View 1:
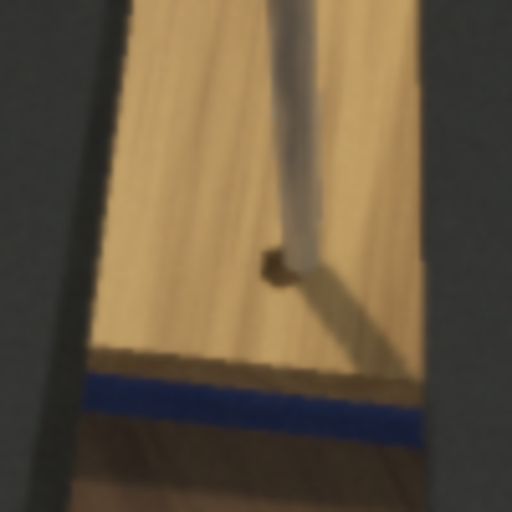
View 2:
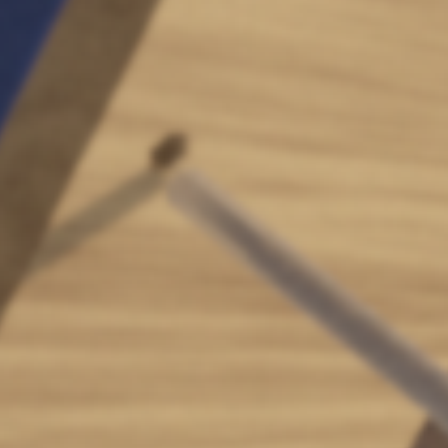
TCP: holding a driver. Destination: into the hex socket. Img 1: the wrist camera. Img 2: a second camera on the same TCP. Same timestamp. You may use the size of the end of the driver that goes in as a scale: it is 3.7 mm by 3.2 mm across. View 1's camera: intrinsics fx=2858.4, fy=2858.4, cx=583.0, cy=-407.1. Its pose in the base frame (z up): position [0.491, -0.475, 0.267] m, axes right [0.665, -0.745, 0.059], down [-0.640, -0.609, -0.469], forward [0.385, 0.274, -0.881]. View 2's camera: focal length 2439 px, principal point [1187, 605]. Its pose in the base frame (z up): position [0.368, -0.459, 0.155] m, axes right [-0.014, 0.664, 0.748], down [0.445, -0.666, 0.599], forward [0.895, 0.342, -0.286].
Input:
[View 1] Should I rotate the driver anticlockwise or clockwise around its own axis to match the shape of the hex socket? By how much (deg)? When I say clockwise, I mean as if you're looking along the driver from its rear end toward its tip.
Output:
Can't tell exactly from this view: somewhere between 15° clockwise and 14° anticlockwise. I'd look again from closer, or from another side.
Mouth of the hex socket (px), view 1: [282, 267]
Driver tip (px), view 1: [302, 256]
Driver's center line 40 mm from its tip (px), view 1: [294, 75]
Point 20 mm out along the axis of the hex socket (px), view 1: [277, 184]
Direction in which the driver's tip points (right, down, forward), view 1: [-0.07, 0.54, 0.84]
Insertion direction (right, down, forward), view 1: [-0.07, 0.54, 0.84]
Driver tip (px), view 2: [180, 184]
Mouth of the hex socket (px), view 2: [169, 153]
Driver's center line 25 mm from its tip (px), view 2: [395, 359]
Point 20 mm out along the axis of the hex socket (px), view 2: [340, 292]
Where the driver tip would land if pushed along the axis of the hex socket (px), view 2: [165, 172]
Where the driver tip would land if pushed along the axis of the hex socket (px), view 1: [302, 262]
